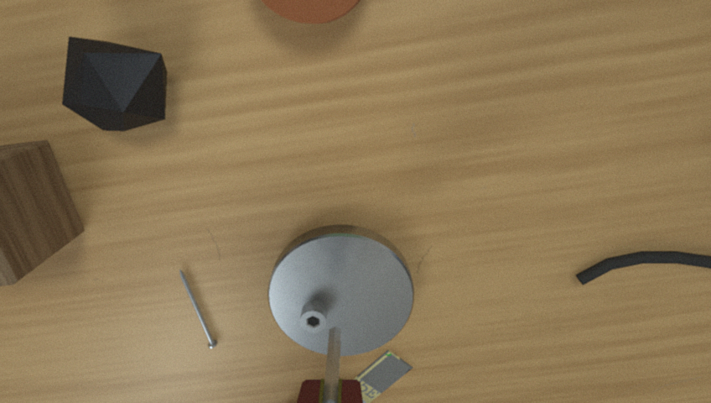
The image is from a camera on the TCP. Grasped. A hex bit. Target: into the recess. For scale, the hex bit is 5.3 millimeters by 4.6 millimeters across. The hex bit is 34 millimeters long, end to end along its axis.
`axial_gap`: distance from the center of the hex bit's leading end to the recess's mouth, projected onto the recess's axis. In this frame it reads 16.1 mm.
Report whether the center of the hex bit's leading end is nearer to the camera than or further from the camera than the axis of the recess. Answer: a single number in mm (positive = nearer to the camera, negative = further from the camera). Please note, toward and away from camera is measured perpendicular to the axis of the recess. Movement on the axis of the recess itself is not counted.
+9.8

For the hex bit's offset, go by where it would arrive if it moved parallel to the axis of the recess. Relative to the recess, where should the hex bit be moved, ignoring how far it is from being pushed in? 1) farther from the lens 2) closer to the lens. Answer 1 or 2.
1

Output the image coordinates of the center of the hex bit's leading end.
(335, 331)

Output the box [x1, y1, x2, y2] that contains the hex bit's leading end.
[329, 326, 341, 336]

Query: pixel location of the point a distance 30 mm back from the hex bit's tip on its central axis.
(331, 395)

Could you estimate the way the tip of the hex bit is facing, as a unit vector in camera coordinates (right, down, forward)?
[0.00, -0.38, 0.93]

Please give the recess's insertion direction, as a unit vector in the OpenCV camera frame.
[0.00, -0.38, 0.93]

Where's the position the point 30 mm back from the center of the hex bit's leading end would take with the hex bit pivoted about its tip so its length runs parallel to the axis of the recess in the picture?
(331, 395)

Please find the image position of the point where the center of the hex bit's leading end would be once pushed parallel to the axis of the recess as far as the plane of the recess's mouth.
(337, 305)
